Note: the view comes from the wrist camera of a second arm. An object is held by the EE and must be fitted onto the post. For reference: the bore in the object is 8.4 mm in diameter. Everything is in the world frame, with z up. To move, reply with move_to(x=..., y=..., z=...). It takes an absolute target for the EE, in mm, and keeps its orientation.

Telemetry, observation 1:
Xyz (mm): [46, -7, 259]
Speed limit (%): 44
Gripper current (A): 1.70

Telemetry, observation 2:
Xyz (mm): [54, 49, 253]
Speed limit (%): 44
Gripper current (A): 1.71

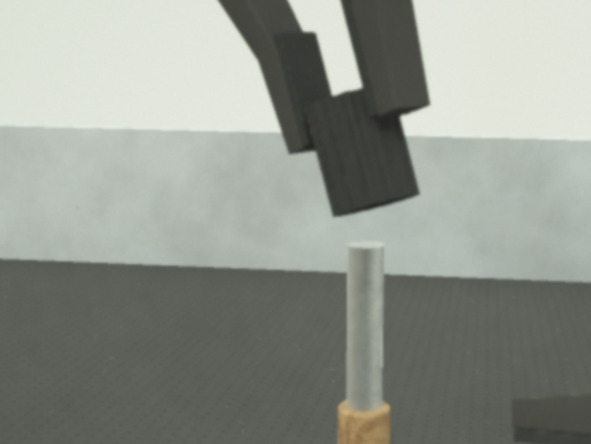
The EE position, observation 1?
[46, -7, 259]

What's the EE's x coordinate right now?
54
